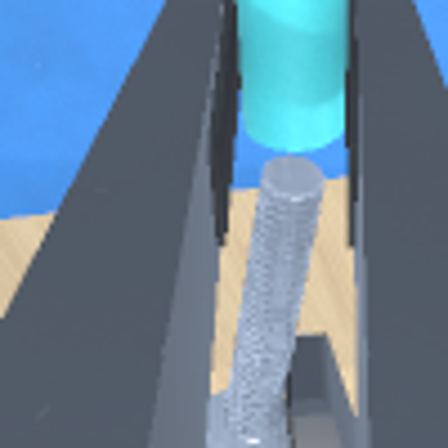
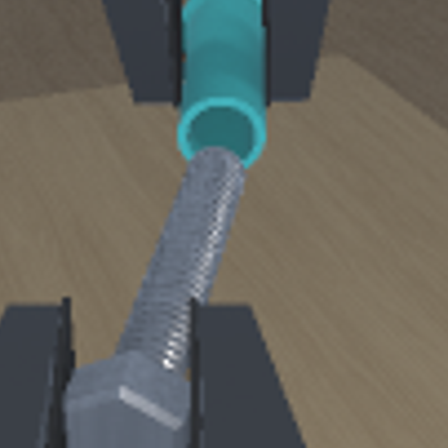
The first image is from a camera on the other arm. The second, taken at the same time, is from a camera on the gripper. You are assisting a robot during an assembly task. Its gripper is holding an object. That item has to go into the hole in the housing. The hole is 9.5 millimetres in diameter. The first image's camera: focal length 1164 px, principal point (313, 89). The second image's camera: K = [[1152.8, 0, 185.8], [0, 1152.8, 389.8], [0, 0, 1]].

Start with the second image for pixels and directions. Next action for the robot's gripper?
Tilt the object's tail end 8.9° right, pivoting on its leading end. Then push it straight in.
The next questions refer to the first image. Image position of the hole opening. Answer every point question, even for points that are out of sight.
(295, 118)
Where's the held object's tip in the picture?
(293, 174)
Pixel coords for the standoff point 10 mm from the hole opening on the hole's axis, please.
(296, 184)
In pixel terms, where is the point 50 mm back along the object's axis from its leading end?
(247, 437)
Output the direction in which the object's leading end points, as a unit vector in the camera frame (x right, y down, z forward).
[0.14, -0.80, -0.58]
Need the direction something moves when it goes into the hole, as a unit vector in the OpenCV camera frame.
[-0.01, -0.81, -0.59]
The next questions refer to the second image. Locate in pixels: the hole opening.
(221, 136)
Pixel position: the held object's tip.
(217, 171)
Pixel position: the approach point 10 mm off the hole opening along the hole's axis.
(219, 175)
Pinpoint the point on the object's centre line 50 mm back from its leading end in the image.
(126, 430)
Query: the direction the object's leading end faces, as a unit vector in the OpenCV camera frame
[0.20, -0.66, 0.73]
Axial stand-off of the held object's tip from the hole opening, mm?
8.6 mm
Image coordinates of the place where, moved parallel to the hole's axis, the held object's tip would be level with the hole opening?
(218, 138)
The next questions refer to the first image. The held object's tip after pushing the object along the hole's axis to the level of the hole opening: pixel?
(292, 117)
